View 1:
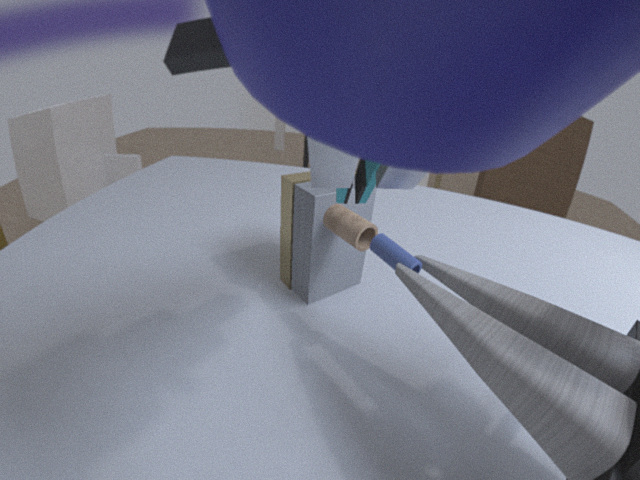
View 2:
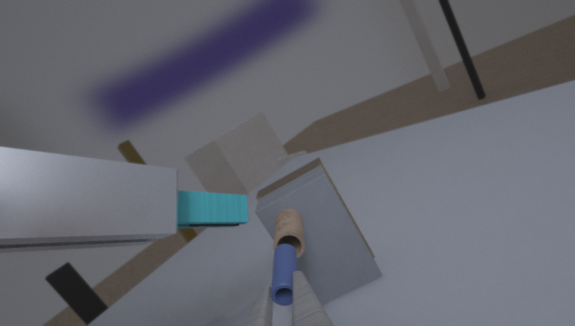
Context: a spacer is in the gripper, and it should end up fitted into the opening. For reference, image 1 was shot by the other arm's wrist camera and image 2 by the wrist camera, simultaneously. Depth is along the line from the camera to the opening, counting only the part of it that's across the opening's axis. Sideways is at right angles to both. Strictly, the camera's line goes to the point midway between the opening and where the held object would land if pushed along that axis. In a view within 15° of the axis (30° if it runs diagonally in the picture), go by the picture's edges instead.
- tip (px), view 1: x=377, y=242
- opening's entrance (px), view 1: x=367, y=238
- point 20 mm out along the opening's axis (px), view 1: x=392, y=254
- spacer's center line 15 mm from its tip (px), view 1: x=396, y=257
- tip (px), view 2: x=285, y=253
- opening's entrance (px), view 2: x=289, y=246
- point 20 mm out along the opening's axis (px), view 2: x=289, y=268
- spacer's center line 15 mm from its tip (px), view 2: x=284, y=273
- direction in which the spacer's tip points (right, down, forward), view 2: [0.00, -0.31, 0.95]
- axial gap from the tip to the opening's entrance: 9 mm
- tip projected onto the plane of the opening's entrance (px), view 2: x=285, y=243
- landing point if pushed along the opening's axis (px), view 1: x=366, y=234

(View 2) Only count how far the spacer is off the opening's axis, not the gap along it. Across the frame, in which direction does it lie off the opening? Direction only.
left

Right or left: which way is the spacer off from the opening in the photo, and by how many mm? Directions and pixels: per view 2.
Left, 2 mm

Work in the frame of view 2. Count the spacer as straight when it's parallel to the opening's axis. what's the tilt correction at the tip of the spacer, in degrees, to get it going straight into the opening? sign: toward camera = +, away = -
-4°

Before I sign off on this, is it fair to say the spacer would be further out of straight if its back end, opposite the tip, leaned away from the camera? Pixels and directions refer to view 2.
Yes

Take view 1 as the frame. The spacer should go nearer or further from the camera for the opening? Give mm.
Further, 2 mm.

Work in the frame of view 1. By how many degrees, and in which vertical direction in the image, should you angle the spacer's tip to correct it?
4° down

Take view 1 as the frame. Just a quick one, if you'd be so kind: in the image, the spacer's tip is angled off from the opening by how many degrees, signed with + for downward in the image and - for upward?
-4°
